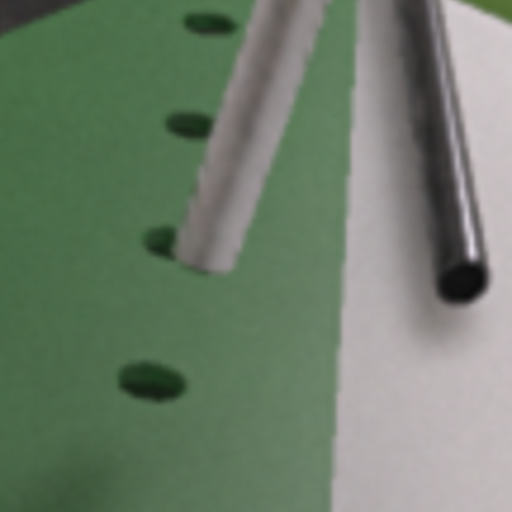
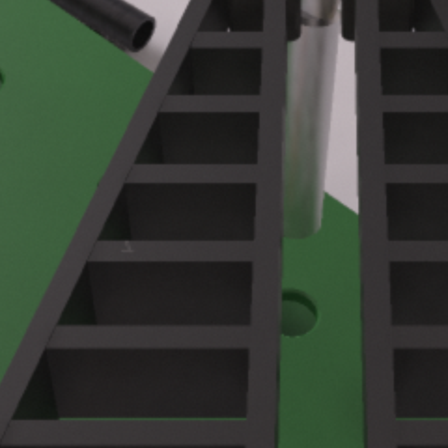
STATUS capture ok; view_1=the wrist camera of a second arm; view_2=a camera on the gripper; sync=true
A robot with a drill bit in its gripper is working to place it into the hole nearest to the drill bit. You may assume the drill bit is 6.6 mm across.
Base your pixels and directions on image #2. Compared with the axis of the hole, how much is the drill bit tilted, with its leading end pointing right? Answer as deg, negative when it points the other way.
3
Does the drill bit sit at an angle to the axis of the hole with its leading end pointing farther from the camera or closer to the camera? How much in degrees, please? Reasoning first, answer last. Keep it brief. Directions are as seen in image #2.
If it were straight, the drill bit would be seen about 42° from end-on
It's seen about 52° from end-on
Its upper end leans 52 - 42 = 10° farther from the camera, so its leading end points closer to the camera
Final answer: 10° closer
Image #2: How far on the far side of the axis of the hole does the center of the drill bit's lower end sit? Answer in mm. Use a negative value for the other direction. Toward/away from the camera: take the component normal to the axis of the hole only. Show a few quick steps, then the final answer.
Image #2: leading end at [294, 226], hole at [290, 312]
Image #1: leading end at [200, 264], hole at [151, 381]
Let g be the gap along the axis, d the offset away from image #2's camera, and s the offset to the right in image #2
s ≈ -1.2 mm
In image #2 it looks 10.5 mm out along the axis: 0.62 g + 0.78 d = 10.5
In image #1 it looks 2.3 mm across the axis (right is positive): 0.82 d + 0.57 s = 2.3
Solving: g = 12.4 mm, d = 3.6 mm
Final answer: 3.6
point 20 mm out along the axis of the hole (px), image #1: [190, 204]
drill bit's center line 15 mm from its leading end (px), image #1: [251, 118]
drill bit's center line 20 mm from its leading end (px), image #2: [306, 93]
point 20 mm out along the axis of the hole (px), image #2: [307, 207]
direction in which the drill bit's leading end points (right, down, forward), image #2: [-0.08, 0.88, 0.46]
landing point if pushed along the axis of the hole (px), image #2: [284, 288]
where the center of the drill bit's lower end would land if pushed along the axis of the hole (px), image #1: [176, 369]
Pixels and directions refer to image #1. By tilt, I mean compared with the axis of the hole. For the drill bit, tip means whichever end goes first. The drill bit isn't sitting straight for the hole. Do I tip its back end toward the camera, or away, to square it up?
Toward
